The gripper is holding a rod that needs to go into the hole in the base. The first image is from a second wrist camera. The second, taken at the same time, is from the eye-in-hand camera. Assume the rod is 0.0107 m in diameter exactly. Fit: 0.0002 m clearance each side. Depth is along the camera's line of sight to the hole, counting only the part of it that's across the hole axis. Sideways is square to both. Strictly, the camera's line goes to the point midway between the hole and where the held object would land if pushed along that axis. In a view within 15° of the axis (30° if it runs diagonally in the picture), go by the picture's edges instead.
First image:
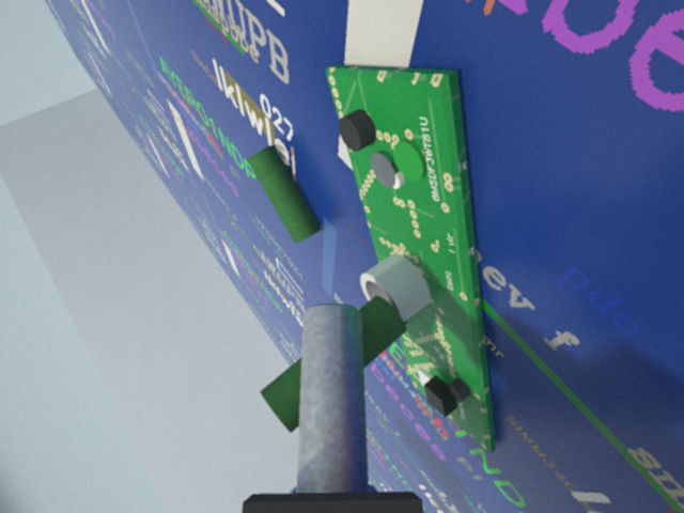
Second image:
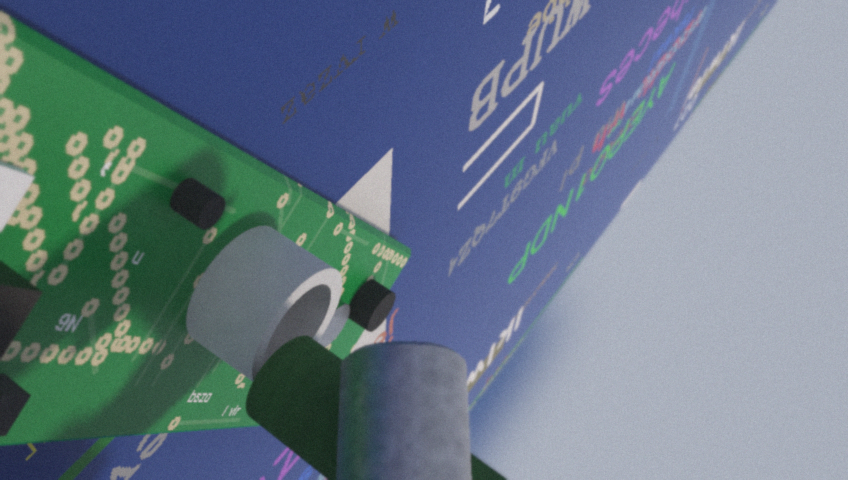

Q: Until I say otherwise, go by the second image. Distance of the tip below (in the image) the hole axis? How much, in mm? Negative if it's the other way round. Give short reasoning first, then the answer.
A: Tip at (281, 377), hole at (299, 327)
Gap along the axis ≈ 1.3 mm
Pushed straight in, it lands at (272, 371)
Its miss has a component of 50.5 px toward the bottom of the picture
Scale that way ≈ 9.34 px/mm
Offset = 50.5 / 9.34 = 5.4 mm
Final answer: +5.4
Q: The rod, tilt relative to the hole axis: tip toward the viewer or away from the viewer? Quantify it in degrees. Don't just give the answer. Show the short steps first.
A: If it were straight, the rod would be seen about 70° from end-on
It's seen about 64° from end-on
Its tail end leans 70 - 64 = 6° toward the viewer, so its tip points away from the viewer
Final answer: 6° away
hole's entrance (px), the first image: (379, 300)
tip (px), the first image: (390, 313)
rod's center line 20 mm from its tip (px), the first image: (322, 371)
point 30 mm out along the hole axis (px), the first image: (274, 375)
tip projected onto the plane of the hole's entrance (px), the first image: (394, 310)
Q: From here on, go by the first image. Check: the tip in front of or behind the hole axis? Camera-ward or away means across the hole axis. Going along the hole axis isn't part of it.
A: in front
